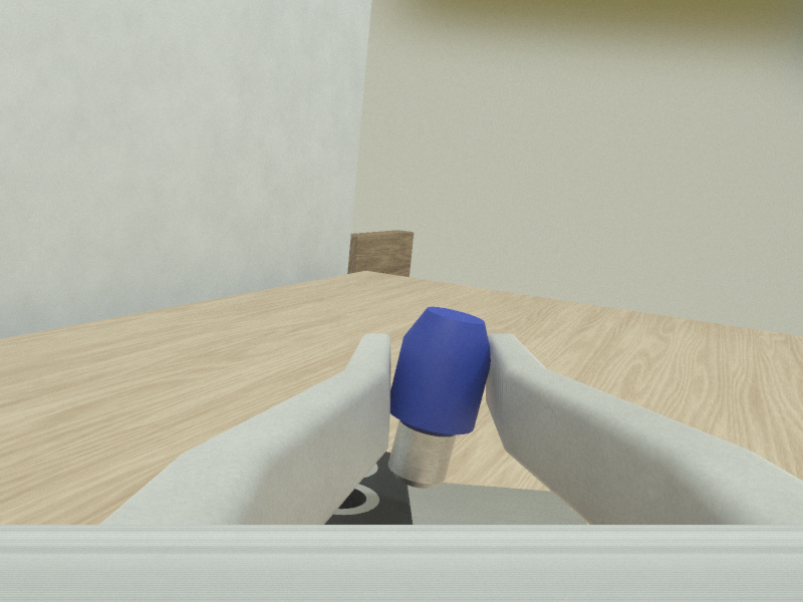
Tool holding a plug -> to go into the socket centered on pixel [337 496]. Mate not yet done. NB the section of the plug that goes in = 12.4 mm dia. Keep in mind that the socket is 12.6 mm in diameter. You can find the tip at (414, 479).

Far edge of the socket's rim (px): (340, 485)
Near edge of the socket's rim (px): (335, 508)
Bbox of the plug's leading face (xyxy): [394, 470, 434, 488]
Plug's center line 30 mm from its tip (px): (448, 343)
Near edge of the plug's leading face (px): (414, 487)
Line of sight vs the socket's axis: 67°
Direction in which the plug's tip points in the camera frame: [-0.23, 0.96, 0.16]
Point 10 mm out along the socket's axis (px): (341, 452)
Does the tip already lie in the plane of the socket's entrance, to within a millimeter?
No
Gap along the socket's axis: 7 mm
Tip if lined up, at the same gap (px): (340, 464)
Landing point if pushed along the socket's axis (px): (411, 511)
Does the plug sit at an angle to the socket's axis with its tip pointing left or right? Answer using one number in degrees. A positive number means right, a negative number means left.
-8
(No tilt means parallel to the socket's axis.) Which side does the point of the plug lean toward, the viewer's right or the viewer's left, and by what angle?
The viewer's left, 8°
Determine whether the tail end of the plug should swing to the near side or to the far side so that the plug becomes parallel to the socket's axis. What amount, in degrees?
0°
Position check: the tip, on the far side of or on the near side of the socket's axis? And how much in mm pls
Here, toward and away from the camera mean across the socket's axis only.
Near side, 4 mm
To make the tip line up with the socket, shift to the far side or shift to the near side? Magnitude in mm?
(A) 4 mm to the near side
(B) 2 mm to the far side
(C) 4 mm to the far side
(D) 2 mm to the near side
C
